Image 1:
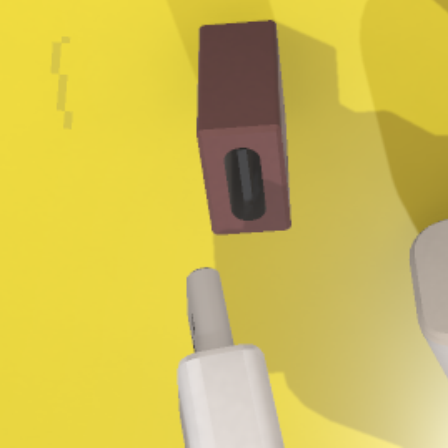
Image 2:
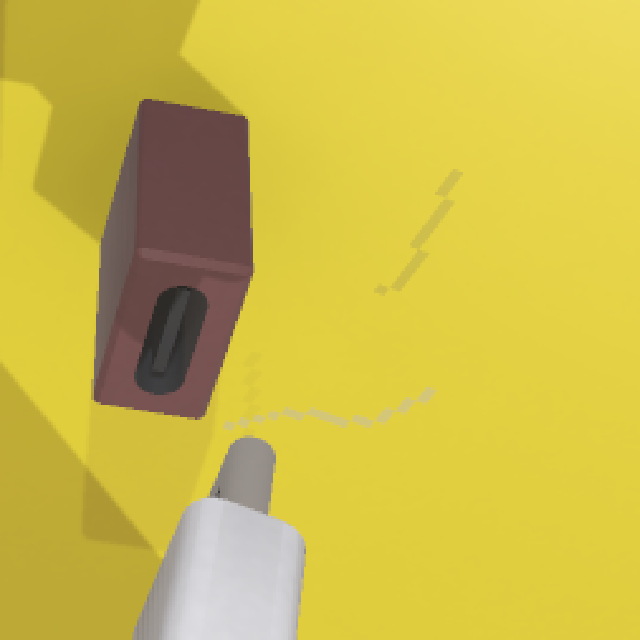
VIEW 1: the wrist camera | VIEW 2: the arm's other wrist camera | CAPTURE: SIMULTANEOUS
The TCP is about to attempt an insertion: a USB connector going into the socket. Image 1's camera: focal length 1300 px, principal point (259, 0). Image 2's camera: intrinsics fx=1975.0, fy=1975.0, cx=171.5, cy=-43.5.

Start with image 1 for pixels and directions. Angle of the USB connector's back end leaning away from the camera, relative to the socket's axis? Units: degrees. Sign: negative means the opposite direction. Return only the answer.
10

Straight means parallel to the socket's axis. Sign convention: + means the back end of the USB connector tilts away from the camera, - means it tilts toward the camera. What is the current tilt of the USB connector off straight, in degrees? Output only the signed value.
+10

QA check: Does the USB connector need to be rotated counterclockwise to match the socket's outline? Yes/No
Yes

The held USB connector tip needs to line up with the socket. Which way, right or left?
Right

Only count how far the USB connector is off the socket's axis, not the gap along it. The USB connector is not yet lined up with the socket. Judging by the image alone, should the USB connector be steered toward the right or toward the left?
Toward the right

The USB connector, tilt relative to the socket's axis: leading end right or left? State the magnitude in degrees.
Left, 11°

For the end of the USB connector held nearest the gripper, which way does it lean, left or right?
right

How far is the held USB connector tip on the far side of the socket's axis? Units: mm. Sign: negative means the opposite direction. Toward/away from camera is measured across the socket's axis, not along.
0.6
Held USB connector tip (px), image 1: (202, 293)
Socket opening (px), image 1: (245, 185)
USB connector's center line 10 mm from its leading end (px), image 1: (227, 418)
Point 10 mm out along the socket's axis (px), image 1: (247, 281)
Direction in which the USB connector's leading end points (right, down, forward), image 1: [-0.20, -0.74, 0.64]
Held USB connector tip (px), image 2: (233, 496)
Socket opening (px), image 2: (170, 341)
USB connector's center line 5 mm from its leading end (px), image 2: (223, 559)
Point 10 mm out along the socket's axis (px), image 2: (168, 481)
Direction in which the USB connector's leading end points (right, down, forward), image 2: [0.13, -0.37, 0.92]
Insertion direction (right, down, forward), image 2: [0.01, -0.57, 0.82]
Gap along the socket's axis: 10.6 mm
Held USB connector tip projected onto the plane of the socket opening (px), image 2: (230, 348)
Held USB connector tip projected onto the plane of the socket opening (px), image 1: (204, 190)

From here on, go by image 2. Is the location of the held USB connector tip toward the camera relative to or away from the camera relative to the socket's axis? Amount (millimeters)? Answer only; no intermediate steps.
Away, 0.5 mm
